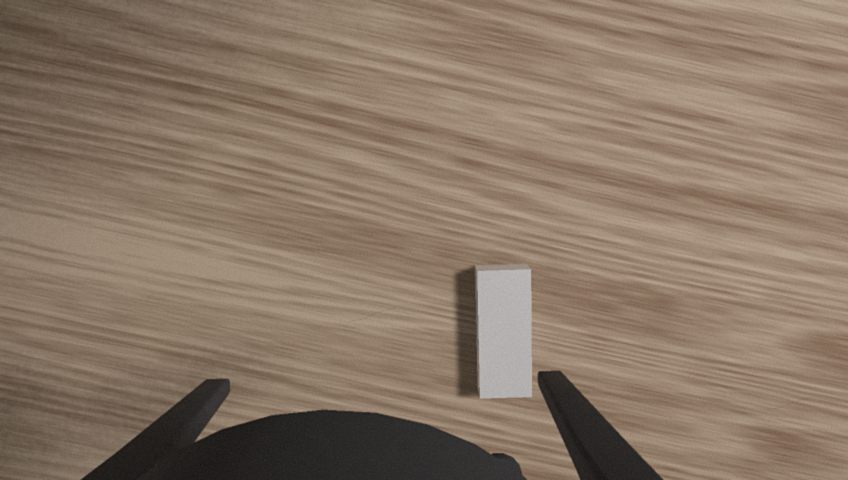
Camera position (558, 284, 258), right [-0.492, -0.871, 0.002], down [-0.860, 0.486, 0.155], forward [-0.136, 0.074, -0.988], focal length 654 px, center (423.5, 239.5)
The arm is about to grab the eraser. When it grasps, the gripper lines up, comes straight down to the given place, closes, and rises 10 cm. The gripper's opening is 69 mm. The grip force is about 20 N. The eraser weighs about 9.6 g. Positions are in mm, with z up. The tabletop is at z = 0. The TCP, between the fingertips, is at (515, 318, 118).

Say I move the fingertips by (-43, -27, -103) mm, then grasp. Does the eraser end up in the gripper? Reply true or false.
false

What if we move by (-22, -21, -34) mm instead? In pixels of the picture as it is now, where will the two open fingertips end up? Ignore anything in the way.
(372, 369) and (619, 363)

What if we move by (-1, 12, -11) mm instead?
(205, 394) and (489, 387)

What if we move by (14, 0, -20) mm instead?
(223, 310) and (498, 303)
